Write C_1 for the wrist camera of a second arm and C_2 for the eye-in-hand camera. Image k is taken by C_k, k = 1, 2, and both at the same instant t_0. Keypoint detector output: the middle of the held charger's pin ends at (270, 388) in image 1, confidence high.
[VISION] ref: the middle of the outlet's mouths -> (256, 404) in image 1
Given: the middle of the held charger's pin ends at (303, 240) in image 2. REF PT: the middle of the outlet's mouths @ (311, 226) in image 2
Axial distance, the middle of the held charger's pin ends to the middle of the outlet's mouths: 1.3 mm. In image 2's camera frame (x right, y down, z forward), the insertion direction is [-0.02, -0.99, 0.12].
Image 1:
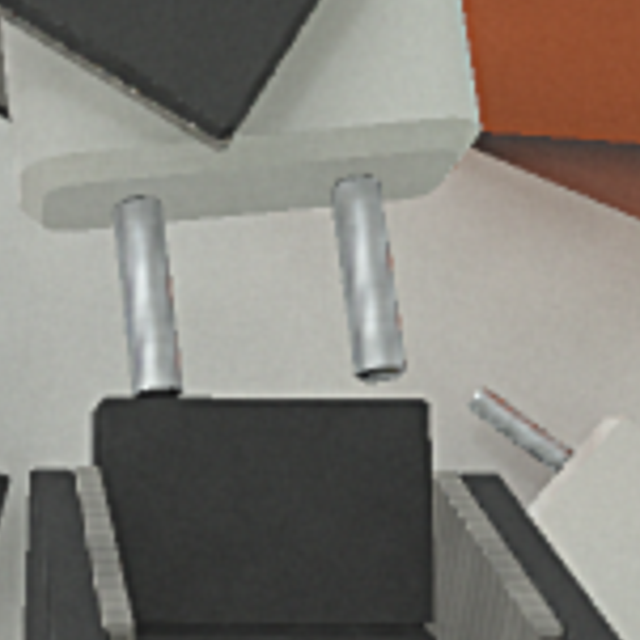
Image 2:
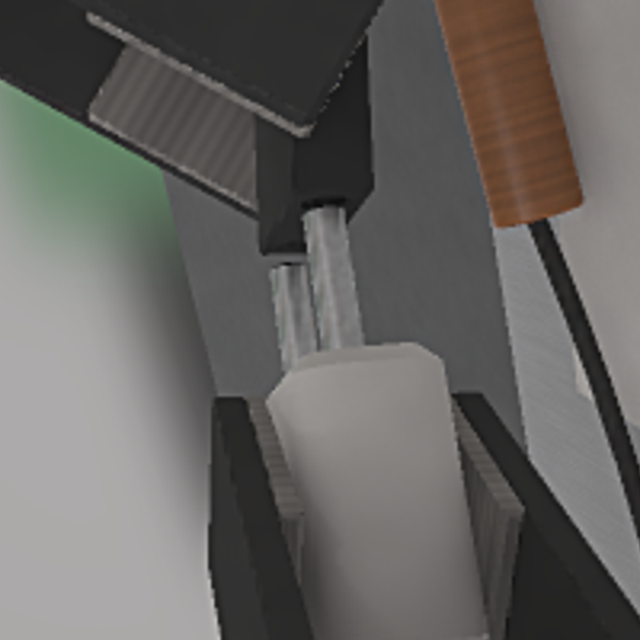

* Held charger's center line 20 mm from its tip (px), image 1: (242, 166)
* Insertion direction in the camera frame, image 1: [-0.01, 1.00, -0.10]
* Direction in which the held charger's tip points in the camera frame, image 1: [0.09, 0.98, -0.18]
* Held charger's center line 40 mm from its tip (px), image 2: (354, 585)
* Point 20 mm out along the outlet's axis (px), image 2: (317, 398)
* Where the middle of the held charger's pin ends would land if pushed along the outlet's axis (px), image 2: (303, 229)
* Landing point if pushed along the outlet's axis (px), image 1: (270, 403)

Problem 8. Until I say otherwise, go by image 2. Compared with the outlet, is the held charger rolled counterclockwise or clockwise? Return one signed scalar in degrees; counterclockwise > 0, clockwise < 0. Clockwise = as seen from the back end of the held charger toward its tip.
-3

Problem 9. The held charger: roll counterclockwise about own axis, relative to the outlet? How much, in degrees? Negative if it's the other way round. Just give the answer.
-3

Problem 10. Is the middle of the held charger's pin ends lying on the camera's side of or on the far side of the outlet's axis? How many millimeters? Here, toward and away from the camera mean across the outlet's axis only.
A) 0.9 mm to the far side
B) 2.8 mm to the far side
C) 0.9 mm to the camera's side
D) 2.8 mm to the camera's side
A

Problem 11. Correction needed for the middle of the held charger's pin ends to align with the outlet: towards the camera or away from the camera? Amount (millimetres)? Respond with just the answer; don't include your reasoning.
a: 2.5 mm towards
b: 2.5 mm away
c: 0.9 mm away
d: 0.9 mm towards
d

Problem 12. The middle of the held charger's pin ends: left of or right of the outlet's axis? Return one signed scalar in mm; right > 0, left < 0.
-0.9

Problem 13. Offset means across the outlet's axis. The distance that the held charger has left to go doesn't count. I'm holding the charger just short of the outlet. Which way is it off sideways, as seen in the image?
Left.

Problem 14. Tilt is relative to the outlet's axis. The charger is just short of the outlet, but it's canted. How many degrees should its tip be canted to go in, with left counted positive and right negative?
-6°

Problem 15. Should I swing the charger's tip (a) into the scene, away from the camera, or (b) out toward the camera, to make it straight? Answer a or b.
b

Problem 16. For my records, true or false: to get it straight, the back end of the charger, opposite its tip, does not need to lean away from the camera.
False

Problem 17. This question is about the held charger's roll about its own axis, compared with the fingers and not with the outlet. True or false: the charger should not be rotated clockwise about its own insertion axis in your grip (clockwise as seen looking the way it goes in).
True

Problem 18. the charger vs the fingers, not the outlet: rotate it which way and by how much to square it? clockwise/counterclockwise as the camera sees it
counterclockwise, 3°
